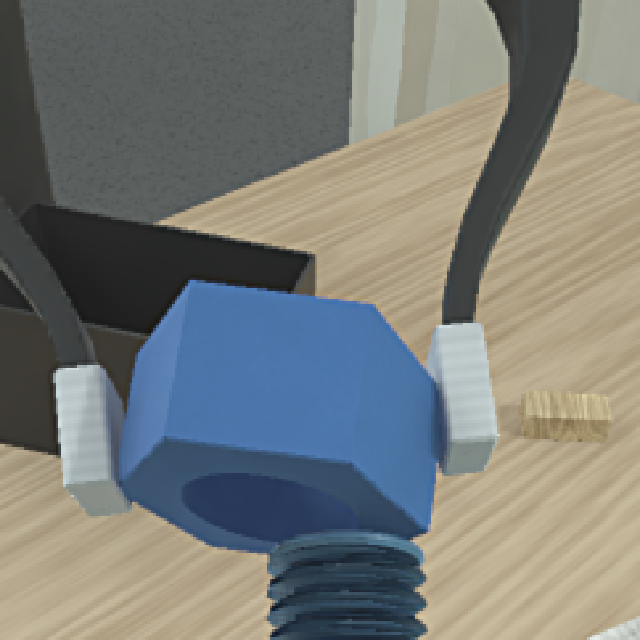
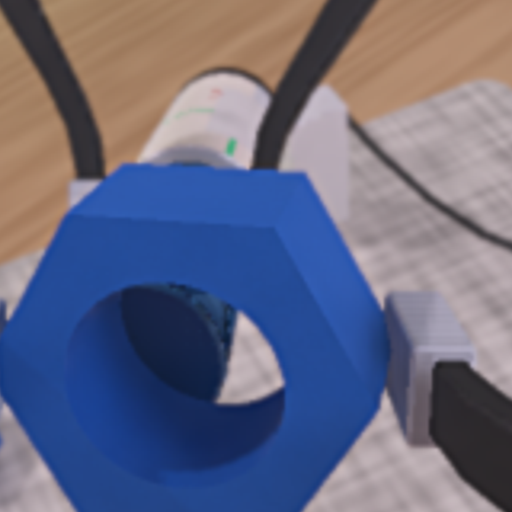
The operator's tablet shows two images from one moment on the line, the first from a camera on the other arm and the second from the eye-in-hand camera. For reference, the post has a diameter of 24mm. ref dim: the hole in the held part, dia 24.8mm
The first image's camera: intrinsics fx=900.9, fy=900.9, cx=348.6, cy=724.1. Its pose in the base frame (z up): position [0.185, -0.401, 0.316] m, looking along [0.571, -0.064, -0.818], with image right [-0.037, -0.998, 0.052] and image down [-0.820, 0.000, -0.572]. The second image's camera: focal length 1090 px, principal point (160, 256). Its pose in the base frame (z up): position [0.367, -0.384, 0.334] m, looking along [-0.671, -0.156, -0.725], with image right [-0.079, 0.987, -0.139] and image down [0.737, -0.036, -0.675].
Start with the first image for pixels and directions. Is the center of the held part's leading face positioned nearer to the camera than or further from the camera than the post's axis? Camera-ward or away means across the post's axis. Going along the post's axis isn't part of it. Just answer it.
Nearer
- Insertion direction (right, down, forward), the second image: [0.14, -0.33, 0.93]
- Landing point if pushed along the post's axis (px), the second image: (217, 305)
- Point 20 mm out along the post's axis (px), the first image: (345, 424)
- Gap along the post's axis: 3.3 mm
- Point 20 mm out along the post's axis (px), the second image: (110, 437)
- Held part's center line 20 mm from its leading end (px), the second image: (172, 387)
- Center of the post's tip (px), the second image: (137, 363)
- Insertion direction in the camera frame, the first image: [0.01, 0.99, -0.11]
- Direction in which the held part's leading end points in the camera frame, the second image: [0.28, -0.34, 0.90]
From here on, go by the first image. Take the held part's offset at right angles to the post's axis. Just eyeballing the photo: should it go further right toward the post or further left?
It should go further right.
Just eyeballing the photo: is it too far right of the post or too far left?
It's too far left.
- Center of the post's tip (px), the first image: (346, 553)
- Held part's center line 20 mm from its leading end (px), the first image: (291, 378)
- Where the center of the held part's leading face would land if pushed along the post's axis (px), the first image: (270, 535)
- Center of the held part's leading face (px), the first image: (270, 512)
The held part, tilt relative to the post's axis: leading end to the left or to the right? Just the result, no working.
Left
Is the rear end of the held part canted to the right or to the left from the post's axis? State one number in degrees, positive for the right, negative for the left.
8
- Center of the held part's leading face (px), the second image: (214, 314)
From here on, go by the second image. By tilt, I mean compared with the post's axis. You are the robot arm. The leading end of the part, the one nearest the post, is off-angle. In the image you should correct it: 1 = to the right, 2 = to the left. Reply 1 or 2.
2
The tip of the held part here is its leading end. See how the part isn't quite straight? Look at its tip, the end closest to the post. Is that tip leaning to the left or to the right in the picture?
Right
